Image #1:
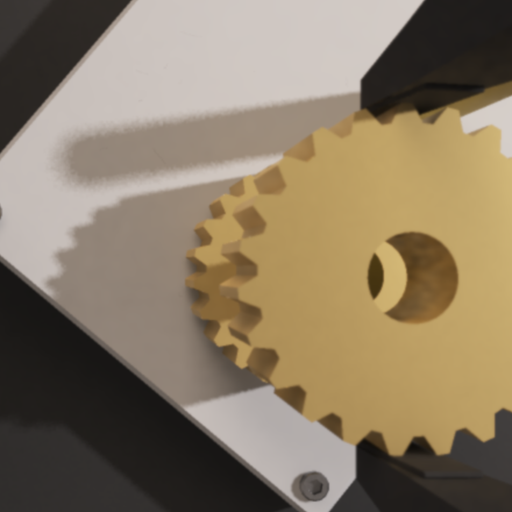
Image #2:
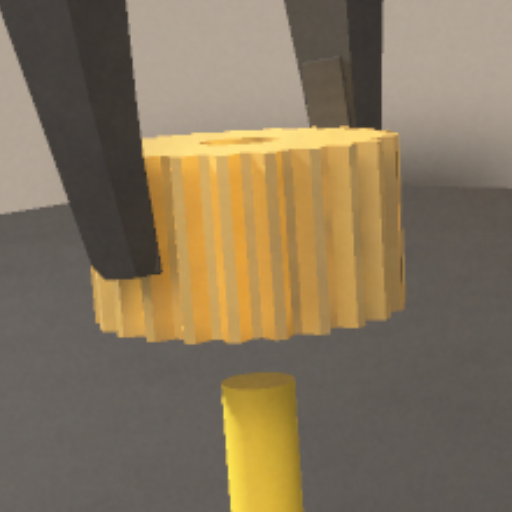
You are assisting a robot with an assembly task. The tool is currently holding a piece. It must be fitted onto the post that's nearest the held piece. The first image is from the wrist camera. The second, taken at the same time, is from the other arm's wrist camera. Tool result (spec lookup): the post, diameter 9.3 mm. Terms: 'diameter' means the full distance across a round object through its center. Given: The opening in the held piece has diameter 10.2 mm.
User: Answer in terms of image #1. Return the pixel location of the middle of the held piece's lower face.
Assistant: (367, 276)
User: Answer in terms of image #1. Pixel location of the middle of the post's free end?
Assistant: (350, 275)
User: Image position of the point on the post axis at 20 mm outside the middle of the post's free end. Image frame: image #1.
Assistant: (388, 277)
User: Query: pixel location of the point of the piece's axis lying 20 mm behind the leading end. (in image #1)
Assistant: (410, 277)
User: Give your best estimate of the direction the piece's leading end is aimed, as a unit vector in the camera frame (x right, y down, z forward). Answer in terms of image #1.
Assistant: [-0.05, 0.07, 1.00]
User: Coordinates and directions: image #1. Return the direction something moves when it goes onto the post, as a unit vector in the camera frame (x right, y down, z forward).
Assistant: [-0.05, 0.07, 1.00]
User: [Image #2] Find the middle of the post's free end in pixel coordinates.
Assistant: (258, 380)
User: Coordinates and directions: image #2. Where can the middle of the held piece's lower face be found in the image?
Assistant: (252, 310)
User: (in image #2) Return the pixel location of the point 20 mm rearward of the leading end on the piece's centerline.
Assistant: (241, 150)
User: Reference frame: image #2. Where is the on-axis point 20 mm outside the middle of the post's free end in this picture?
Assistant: (247, 224)
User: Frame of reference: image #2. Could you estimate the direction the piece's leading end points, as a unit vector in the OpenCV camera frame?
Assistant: [0.05, 0.97, 0.23]
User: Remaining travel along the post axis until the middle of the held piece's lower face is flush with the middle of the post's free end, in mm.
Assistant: 9.1 mm
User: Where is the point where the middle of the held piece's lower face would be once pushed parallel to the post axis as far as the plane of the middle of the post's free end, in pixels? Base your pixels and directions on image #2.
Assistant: (257, 380)
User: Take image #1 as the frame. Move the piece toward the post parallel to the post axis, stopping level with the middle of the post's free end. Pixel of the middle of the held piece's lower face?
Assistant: (352, 275)
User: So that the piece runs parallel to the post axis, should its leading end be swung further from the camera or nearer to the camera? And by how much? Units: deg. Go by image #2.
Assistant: 0 degrees
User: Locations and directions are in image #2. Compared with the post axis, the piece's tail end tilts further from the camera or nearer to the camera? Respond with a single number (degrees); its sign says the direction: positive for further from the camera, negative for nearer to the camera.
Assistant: 0
